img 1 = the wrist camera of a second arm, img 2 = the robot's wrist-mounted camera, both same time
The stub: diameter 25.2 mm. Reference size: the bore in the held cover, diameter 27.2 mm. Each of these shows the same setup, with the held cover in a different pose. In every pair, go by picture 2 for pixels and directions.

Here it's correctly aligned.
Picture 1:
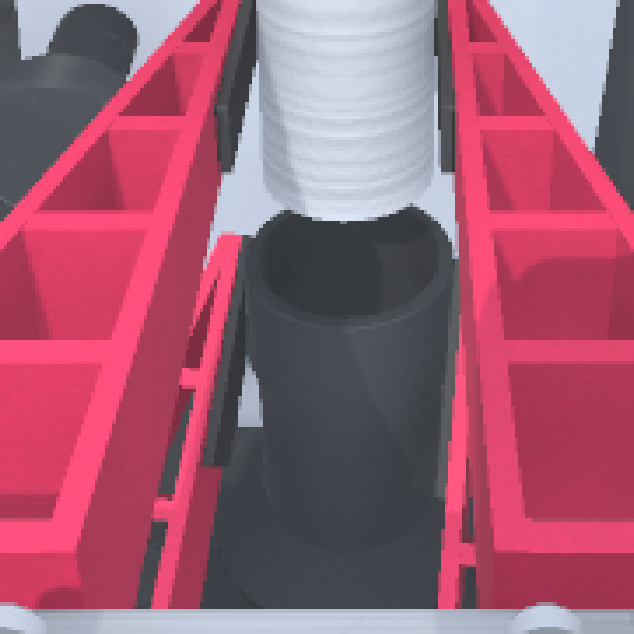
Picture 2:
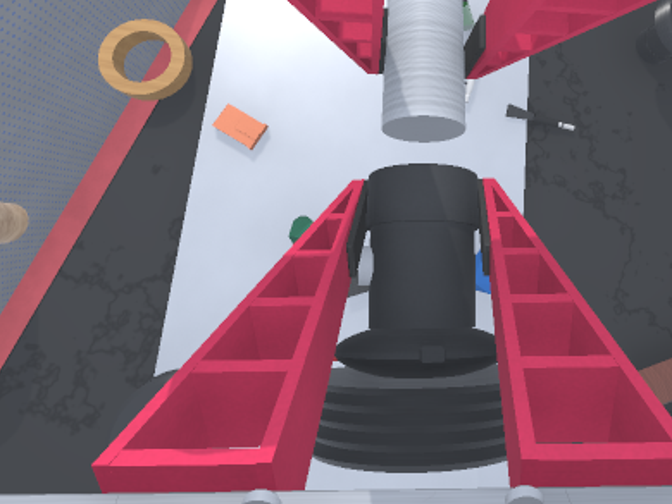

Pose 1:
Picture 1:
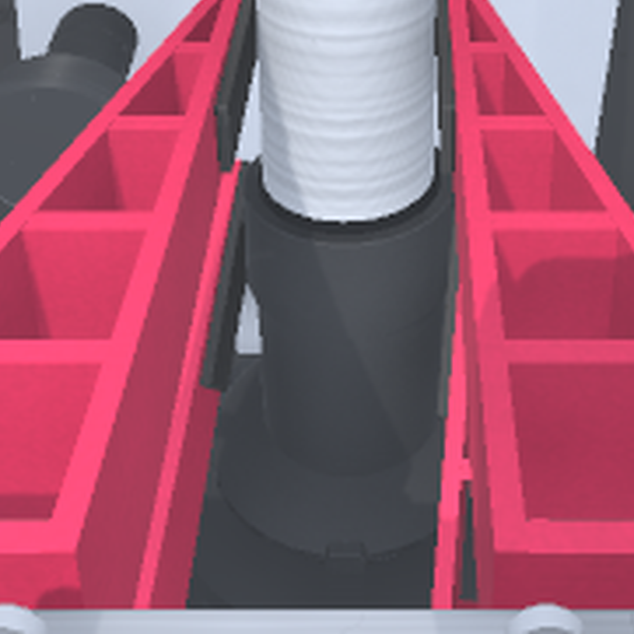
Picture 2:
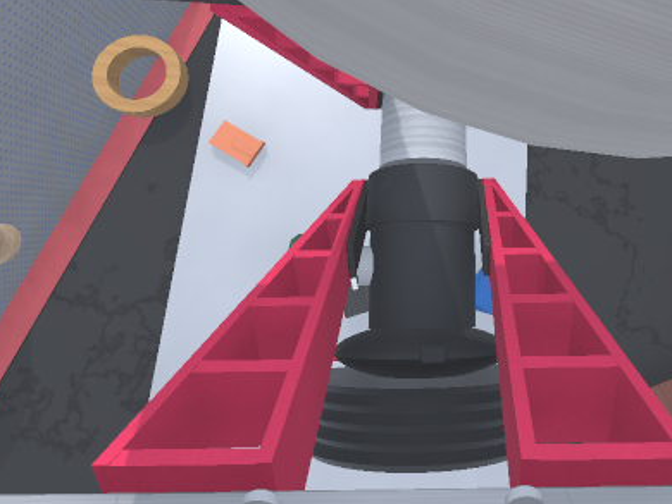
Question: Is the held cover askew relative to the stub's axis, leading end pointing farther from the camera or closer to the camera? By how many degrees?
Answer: 0 degrees
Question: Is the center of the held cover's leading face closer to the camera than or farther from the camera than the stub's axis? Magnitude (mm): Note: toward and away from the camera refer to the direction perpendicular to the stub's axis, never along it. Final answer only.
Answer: 1.0 mm farther
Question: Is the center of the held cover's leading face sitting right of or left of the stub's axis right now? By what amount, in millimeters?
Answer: 0.0 mm
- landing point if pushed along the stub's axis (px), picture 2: [423, 170]

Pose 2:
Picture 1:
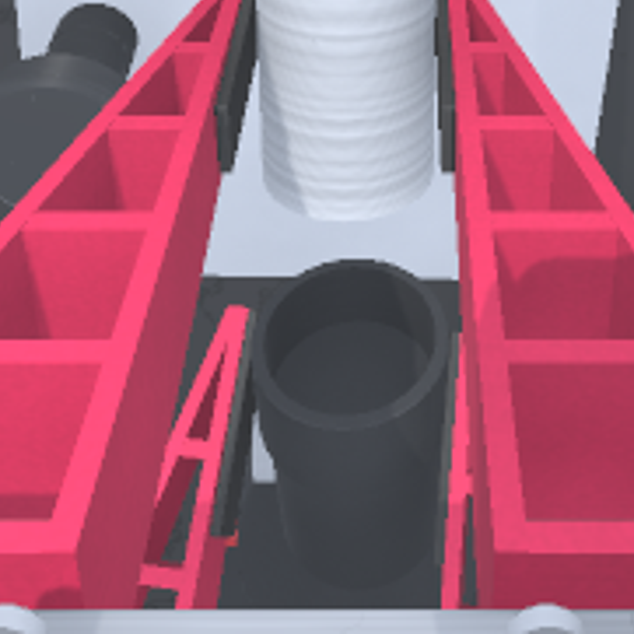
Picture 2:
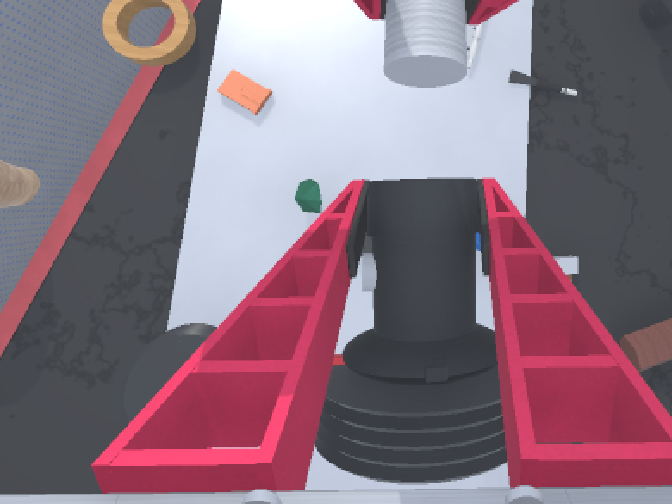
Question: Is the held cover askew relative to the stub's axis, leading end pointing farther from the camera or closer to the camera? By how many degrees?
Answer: 9 degrees closer
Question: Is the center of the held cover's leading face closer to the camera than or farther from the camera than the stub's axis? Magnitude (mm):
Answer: 3.7 mm farther
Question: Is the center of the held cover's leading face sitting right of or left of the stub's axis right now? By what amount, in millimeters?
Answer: 0.7 mm left
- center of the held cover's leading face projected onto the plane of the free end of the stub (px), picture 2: [423, 77]

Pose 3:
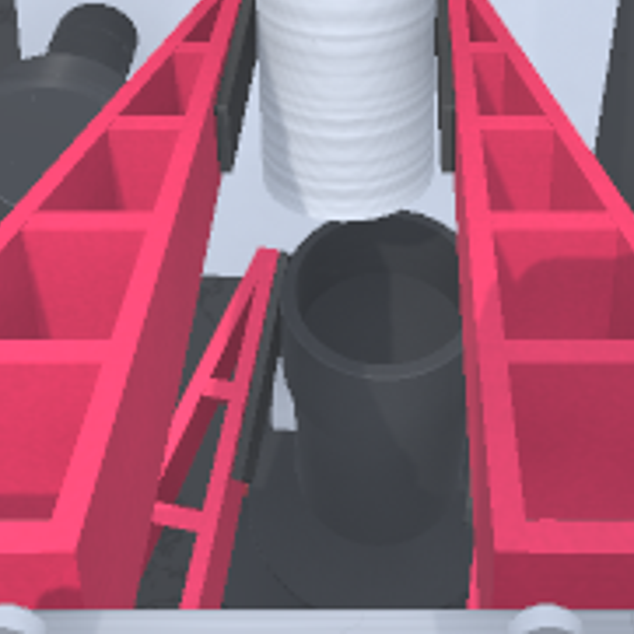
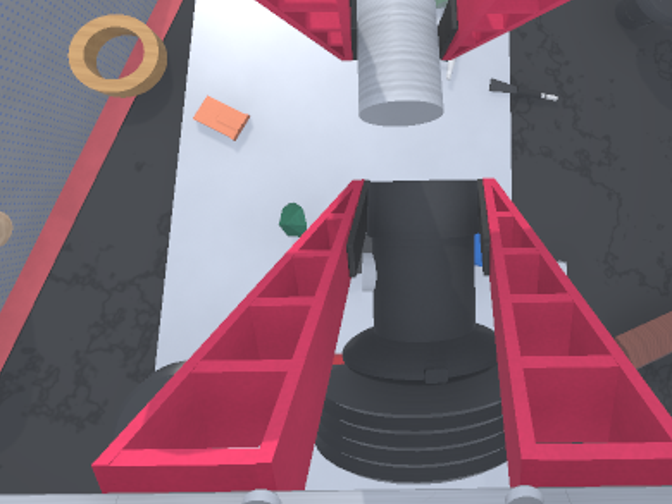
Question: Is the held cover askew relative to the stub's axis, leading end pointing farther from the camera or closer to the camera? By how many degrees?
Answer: 10 degrees closer
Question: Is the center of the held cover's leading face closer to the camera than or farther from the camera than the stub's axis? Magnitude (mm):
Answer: 0.8 mm farther
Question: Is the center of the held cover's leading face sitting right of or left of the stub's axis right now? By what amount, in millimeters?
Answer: 5.2 mm right
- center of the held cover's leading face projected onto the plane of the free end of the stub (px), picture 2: [419, 114]
